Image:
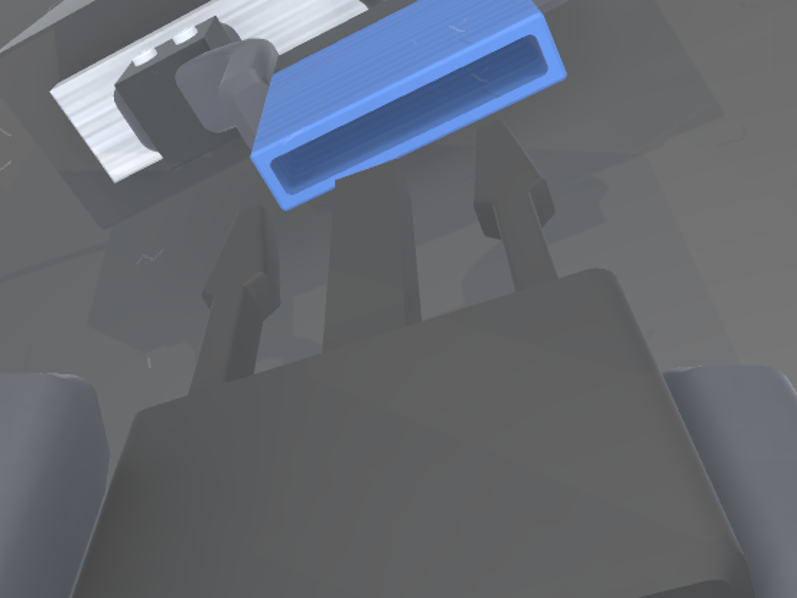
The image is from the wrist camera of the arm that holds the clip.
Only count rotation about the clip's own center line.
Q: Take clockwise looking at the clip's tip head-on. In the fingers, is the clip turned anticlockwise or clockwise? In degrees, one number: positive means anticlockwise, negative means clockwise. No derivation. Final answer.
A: -21

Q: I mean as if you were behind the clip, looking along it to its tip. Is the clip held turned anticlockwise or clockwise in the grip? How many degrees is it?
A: 21° anticlockwise

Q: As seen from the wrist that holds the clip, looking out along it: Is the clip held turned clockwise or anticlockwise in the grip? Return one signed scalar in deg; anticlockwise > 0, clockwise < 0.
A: +21
